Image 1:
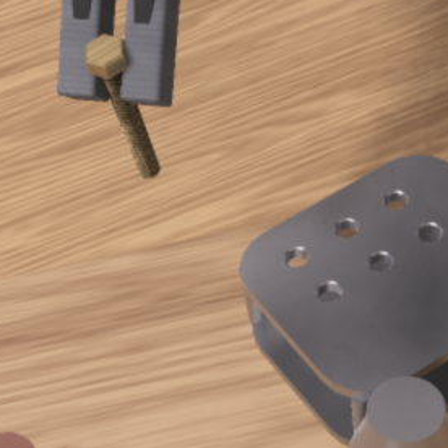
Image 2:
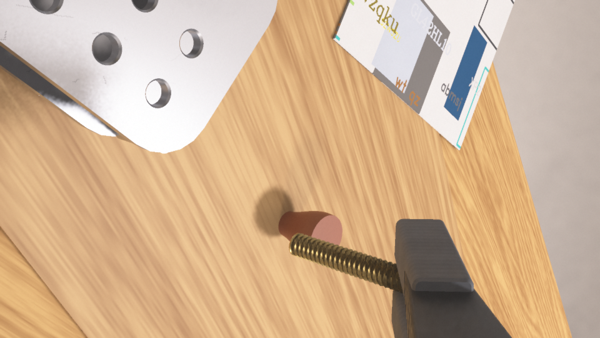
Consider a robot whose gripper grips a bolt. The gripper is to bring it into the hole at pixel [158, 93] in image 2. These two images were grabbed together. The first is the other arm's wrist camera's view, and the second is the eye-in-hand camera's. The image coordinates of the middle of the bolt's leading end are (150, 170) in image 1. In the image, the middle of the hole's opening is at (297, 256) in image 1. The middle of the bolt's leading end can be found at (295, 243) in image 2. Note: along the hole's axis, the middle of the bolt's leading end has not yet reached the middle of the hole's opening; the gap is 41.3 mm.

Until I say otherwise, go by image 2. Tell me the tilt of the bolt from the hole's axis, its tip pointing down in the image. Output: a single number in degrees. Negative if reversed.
+2

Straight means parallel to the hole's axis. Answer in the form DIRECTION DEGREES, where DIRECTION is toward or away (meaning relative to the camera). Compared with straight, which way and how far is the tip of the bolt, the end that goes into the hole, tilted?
toward 6

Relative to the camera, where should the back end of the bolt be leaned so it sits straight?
Toward the camera

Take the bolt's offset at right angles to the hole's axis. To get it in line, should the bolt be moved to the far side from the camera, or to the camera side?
To the camera side, 24 mm.

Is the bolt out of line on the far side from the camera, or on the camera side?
On the far side from the camera, 24 mm.

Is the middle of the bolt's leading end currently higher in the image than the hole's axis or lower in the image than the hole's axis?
Lower
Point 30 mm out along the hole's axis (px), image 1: (287, 185)
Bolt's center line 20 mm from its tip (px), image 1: (130, 119)
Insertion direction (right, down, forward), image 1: [0.08, 0.54, 0.84]
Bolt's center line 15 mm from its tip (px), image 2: (345, 260)
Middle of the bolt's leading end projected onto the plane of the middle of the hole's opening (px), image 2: (197, 204)
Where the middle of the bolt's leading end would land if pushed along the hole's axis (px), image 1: (178, 270)

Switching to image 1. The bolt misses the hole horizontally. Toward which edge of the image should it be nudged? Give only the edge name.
right

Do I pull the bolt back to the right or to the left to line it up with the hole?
right
